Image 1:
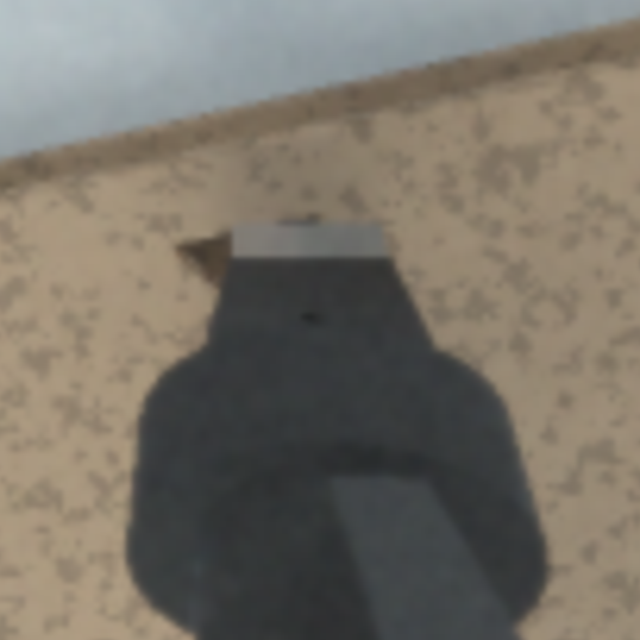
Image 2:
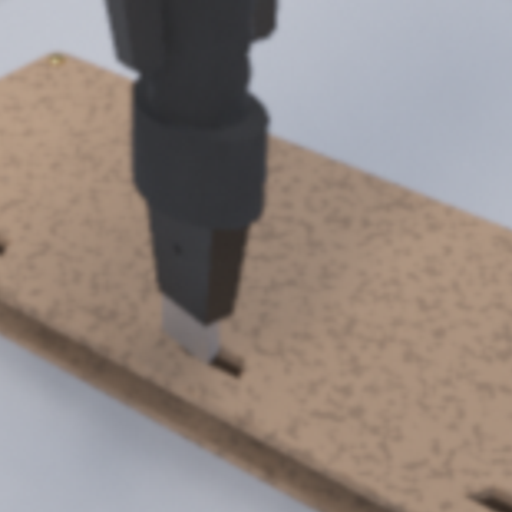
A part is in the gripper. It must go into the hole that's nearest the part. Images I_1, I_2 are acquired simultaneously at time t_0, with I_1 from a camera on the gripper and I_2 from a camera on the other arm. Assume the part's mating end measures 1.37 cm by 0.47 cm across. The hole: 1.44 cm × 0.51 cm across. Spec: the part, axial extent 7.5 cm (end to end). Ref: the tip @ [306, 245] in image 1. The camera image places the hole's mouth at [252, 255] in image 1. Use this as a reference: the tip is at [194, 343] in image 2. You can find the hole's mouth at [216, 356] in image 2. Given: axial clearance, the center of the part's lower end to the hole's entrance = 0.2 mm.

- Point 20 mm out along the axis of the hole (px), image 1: [252, 359]
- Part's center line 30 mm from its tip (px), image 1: [320, 415]
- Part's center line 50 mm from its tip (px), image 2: [199, 91]
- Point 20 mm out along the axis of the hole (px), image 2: [218, 263]
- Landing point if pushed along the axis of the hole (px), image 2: [194, 344]
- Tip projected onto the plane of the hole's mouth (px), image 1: [306, 244]

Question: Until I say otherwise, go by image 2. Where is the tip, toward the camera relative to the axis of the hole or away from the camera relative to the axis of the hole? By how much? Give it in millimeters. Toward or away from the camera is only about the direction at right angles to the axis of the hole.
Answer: Away, 3.3 mm

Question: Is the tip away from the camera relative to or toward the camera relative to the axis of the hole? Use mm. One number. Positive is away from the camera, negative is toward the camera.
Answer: +3.3

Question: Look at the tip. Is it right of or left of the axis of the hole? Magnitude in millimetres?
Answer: Left, 4.1 mm

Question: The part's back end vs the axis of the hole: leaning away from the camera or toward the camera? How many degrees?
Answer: 0 degrees

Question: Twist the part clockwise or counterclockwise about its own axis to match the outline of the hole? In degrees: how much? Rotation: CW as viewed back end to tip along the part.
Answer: Counterclockwise, 13 degrees

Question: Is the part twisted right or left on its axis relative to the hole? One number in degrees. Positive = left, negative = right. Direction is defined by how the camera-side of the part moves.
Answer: +13

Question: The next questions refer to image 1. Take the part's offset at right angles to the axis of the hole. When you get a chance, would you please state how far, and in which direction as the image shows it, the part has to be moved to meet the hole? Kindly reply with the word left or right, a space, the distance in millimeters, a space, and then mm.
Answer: left 5.2 mm
